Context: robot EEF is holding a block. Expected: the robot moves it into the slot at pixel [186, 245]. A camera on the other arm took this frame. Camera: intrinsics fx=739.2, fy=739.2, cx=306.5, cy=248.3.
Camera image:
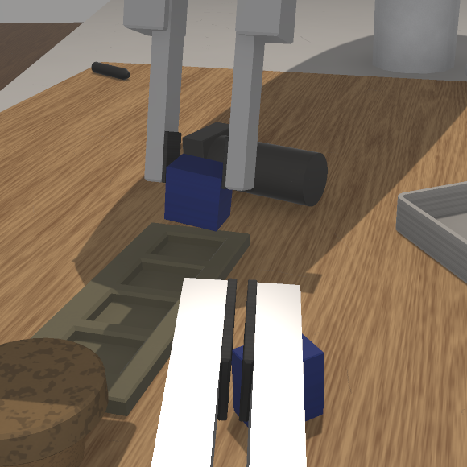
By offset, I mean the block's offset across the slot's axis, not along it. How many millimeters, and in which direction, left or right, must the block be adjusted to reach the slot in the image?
5.5 mm, left
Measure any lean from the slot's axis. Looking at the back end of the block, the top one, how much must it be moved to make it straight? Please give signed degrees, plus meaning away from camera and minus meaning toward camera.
+3.5°
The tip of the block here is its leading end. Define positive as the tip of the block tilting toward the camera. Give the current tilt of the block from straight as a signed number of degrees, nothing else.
-3.5
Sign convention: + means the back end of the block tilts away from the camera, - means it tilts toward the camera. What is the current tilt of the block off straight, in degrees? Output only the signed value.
-3.5
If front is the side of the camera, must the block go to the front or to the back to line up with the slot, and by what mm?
To the back, 8.5 mm.
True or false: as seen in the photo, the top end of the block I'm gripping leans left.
False
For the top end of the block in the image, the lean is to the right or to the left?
right
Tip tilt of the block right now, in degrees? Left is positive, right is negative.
+6.6°
